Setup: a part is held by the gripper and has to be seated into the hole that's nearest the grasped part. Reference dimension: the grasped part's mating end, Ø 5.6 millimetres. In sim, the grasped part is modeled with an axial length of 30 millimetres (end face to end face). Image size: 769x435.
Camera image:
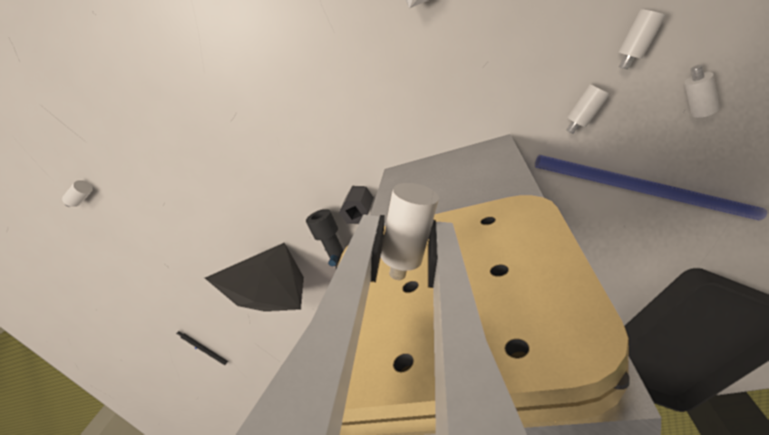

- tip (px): [397, 274]
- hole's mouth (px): [410, 286]
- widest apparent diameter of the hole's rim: 18 px
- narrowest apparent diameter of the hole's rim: 11 px
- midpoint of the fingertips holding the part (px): [406, 230]
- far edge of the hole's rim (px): [408, 281]
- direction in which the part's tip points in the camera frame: [-0.17, 0.85, 0.49]
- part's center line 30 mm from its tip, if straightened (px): [364, 197]
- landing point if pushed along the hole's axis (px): [408, 301]

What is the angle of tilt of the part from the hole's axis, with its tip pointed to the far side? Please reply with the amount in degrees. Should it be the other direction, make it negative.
8

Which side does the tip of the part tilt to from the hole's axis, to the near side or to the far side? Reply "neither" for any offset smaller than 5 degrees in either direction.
far side

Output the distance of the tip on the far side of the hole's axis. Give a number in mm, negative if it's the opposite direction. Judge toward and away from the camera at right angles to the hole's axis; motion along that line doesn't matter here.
-7

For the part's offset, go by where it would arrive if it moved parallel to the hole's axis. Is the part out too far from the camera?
No

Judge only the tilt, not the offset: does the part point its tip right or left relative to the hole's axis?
left
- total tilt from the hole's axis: 29 degrees
